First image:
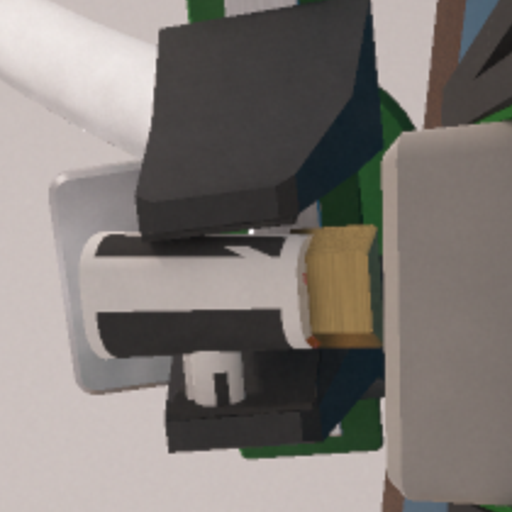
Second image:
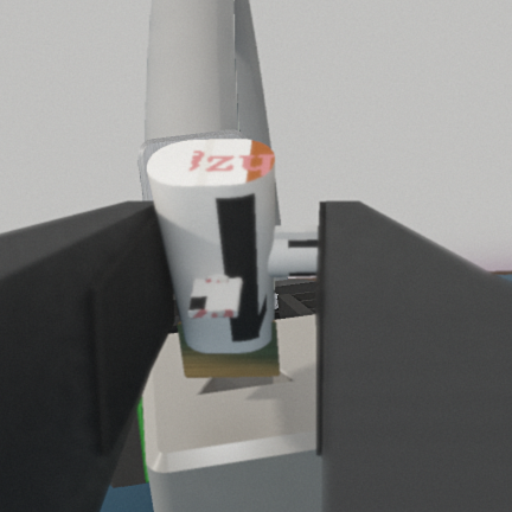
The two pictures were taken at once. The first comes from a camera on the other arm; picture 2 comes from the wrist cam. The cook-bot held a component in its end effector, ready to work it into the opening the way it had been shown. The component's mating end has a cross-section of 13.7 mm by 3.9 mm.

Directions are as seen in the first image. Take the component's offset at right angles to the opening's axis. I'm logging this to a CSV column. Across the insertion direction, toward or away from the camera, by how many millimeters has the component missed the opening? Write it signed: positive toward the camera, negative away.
-5
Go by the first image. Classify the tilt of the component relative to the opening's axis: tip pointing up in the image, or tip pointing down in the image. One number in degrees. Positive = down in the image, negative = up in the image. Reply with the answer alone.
+1
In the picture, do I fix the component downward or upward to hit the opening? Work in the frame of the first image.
Fix it downward in the picture.
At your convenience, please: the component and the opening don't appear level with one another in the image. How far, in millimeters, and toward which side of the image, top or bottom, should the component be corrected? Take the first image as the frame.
Toward the bottom, 2 mm
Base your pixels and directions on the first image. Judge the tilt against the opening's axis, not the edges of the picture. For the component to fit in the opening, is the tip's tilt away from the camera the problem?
No
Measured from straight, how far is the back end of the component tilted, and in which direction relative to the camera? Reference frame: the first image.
3°, away from the camera
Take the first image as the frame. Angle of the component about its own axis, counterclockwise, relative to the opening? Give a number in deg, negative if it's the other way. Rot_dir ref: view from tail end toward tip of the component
-12
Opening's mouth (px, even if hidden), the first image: (422, 306)
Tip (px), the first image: (375, 290)
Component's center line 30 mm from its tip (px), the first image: (135, 294)
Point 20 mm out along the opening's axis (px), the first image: (237, 312)
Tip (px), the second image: (233, 368)
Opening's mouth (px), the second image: (245, 377)
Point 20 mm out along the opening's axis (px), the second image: (236, 267)
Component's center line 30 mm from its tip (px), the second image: (214, 189)
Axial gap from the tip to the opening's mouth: 6 mm
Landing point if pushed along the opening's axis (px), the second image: (236, 401)
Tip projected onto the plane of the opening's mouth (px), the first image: (435, 287)
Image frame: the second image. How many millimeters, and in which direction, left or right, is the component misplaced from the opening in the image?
2 mm, left
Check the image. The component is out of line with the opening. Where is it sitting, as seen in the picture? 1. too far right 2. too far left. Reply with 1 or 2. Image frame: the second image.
2
